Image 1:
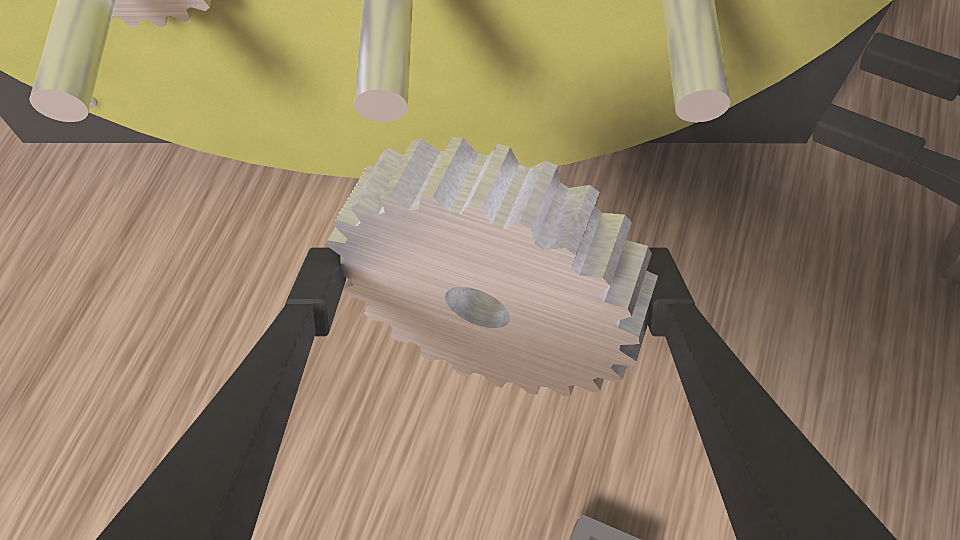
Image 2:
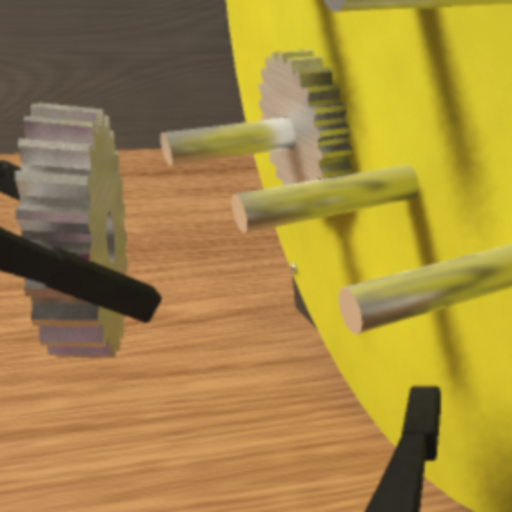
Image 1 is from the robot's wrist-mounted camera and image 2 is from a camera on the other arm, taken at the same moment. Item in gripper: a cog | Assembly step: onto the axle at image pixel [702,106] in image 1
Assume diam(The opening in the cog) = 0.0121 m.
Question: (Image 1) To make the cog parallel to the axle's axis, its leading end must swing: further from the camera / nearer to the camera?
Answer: nearer
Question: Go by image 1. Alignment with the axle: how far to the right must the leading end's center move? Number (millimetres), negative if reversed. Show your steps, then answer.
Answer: Leading end at [501, 252], axle at [702, 106]
Gap along the axis ≈ 40.4 mm
Pushed straight on, it lands at [499, 75]
Its miss has a component of 199.8 px to the left
Scale that way ≈ 4.85 px/mm
Offset = 199.8 / 4.85 = 41.2 mm
Answer: 41.2
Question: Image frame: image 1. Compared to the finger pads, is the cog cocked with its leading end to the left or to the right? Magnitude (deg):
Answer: 21 degrees right
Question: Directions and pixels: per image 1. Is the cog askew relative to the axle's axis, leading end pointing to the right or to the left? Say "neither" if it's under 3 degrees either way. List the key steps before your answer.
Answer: Leading end at [501, 252]
10 mm back along its center line: [482, 295]
If it were straight, that would be at [502, 302]
The difference has a component of 18.1 px to the left
At about 5.59 px/mm, that's 18.1 / 5.59 = 3.2 mm
Its back end leans asin(3.2 / 10) = 19° that way, so its leading end points to the right
Answer: right
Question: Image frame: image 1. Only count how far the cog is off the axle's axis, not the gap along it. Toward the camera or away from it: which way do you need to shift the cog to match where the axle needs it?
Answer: Away
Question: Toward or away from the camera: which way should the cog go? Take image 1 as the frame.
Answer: Away from the camera
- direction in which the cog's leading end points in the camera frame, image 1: [0.35, -0.78, 0.52]
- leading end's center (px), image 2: [110, 237]
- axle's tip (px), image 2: [350, 311]
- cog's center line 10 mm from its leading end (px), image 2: [63, 235]
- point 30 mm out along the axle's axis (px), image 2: [226, 345]
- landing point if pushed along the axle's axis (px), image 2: [269, 208]
